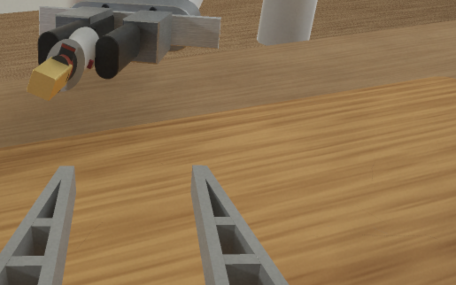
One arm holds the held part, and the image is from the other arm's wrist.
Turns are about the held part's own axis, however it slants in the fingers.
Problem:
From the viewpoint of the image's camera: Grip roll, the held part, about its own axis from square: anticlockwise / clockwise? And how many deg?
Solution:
20° clockwise
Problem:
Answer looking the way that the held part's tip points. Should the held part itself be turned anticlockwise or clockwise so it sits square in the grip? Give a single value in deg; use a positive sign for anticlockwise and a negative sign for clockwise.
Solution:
-20
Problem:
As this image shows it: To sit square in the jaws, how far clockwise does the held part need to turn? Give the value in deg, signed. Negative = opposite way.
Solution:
-20
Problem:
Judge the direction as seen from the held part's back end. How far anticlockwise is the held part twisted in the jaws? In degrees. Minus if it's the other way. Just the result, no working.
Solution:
+20
